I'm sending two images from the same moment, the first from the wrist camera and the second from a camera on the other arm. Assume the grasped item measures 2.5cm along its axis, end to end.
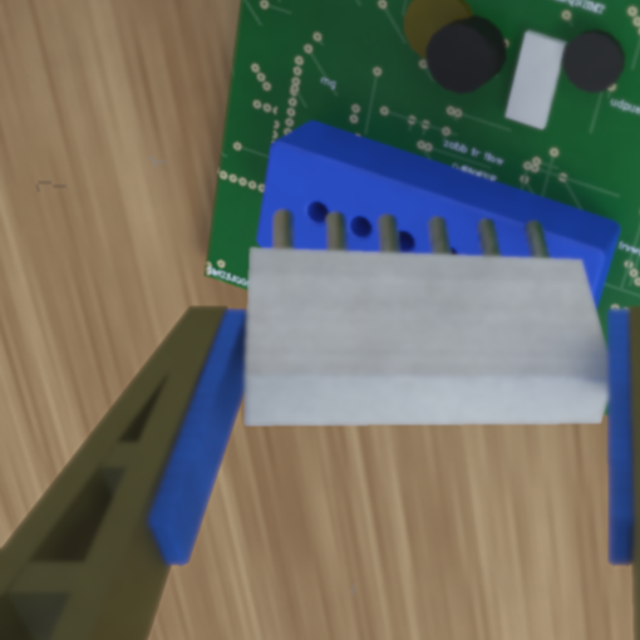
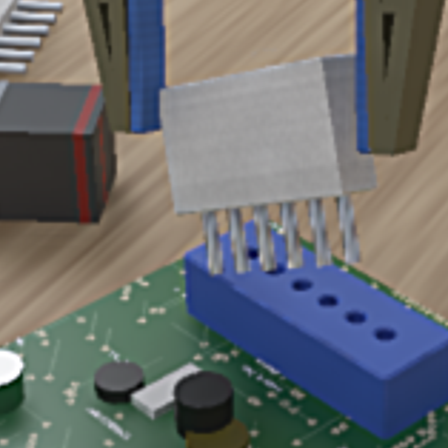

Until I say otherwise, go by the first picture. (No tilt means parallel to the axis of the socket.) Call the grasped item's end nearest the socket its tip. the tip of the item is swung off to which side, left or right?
left

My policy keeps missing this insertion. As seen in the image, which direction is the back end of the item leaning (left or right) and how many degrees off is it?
Right, 22 degrees

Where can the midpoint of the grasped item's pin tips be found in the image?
(412, 222)

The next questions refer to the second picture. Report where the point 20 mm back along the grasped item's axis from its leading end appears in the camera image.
(258, 111)

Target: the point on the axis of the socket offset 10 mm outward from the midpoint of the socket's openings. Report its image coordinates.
(313, 226)

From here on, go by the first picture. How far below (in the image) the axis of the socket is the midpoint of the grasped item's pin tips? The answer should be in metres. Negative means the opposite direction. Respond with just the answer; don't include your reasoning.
-0.005

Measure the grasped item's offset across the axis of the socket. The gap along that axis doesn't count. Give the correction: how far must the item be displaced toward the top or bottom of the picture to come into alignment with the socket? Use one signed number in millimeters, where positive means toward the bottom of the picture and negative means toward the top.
+5 mm

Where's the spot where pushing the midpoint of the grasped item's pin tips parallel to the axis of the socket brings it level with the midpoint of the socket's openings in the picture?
(432, 203)

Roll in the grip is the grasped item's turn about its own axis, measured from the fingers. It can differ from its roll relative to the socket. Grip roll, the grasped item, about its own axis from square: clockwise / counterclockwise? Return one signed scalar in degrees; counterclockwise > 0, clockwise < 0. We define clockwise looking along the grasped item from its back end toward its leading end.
-12

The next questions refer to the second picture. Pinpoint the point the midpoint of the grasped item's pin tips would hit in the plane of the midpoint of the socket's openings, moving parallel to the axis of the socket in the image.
(283, 310)

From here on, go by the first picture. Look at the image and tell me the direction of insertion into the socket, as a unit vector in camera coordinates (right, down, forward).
[0.20, -0.38, 0.90]

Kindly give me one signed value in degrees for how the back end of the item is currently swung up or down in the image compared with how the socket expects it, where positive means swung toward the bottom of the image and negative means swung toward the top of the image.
+20°

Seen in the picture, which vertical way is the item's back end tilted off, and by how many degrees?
Down, 20°

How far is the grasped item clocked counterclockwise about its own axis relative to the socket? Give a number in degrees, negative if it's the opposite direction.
3

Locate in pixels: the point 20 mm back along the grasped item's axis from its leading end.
(429, 361)

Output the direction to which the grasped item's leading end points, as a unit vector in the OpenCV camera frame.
[-0.20, -0.67, 0.72]

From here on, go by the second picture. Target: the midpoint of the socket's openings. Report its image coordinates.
(314, 292)

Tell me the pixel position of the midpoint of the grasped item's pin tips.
(282, 268)

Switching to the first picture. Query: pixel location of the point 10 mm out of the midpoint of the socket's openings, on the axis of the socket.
(391, 284)

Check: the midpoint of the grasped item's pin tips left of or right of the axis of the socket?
Right

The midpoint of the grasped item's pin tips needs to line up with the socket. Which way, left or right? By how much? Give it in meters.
Left, 0.001 m

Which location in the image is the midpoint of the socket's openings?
(424, 249)

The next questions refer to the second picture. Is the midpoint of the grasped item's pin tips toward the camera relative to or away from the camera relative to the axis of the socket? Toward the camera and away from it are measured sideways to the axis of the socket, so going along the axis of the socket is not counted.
Toward

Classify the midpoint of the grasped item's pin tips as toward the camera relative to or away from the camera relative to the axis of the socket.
Toward
